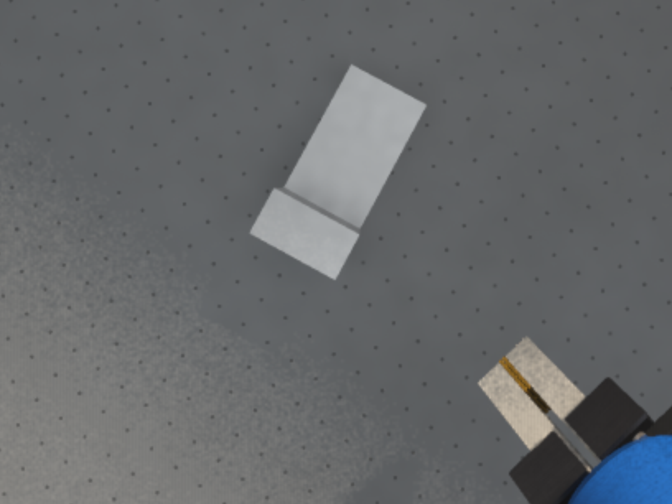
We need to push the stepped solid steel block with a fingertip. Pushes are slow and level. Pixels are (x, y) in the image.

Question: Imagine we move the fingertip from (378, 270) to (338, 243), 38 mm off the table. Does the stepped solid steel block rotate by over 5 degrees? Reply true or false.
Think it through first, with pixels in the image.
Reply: In the image, it goes mostly left.
The center of mass is at (328, 194).
The push's line passes below the center of mass.
Pushing left, below the center of mass, turns it clockwise.
Answer: true
